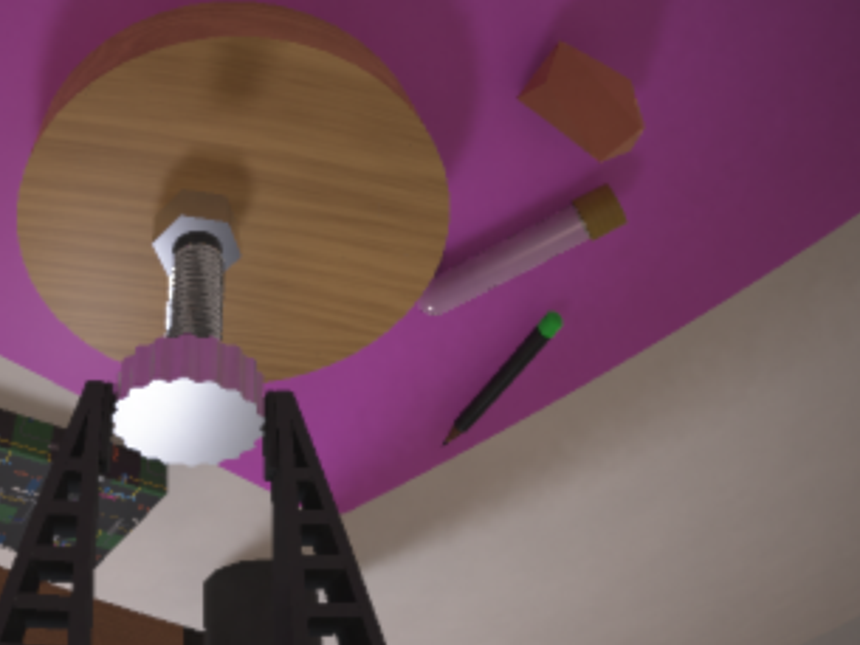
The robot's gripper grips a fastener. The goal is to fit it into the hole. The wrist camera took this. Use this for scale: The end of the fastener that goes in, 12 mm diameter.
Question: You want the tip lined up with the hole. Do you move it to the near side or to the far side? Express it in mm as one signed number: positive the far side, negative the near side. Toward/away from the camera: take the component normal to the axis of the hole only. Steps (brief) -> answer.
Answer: Tip at x=198, y=261, hole at x=197, y=250
Gap along the axis ≈ 16.5 mm
Pushed straight in, it lands at x=198, y=220
Its miss has a component of 30.1 px to the near side
Scale that way ≈ 3.15 px/mm
Offset = 30.1 / 3.15 = 9.6 mm
Answer: 9.6

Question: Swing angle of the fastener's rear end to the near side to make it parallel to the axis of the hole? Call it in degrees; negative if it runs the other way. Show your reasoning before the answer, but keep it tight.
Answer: If it were straight, the fastener would be seen about 39° from end-on
It's seen about 42° from end-on
Its rear end leans 42 - 39 = 3° to the far side, so its tip points to the near side
Answer: 3
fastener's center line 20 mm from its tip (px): x=194, y=325
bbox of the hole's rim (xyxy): [172, 230, 222, 269]
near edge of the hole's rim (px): x=197, y=230
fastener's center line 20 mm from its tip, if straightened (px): x=199, y=321
